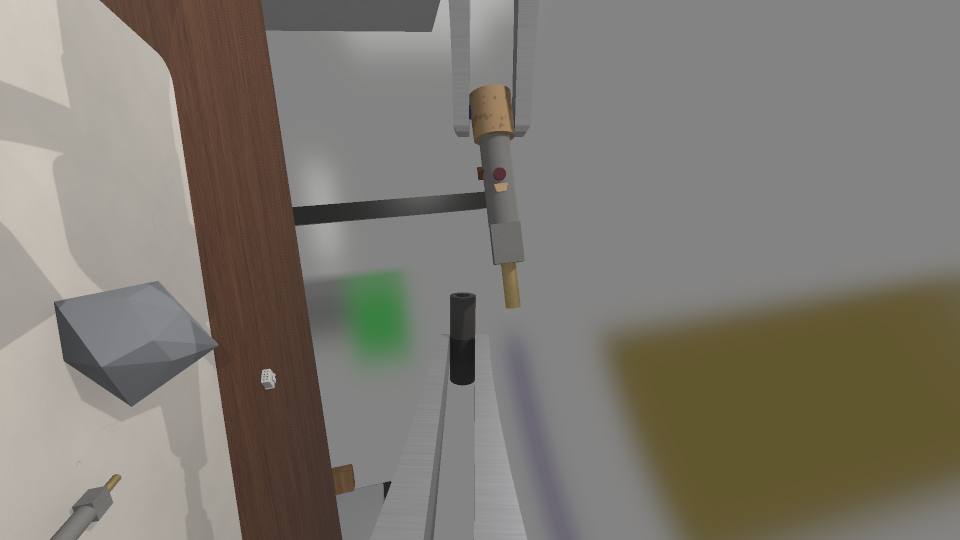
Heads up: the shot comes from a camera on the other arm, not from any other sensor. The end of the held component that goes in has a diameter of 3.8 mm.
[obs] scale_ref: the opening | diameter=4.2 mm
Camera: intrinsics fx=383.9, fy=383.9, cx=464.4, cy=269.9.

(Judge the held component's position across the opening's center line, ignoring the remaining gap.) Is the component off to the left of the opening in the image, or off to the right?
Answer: It's off to the right.
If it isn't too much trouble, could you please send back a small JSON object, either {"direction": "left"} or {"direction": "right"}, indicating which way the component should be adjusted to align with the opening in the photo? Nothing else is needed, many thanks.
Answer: {"direction": "left"}
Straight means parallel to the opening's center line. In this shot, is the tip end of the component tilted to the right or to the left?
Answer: It's tilted to the right.
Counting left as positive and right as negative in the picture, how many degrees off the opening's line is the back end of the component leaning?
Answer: 7°
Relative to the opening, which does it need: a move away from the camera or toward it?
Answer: away
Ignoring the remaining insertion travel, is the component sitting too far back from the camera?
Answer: No.
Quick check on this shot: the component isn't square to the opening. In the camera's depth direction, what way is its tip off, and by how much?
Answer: Toward the camera, 10°
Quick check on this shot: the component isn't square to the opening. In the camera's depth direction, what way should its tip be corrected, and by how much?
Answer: Away from the camera, 10°
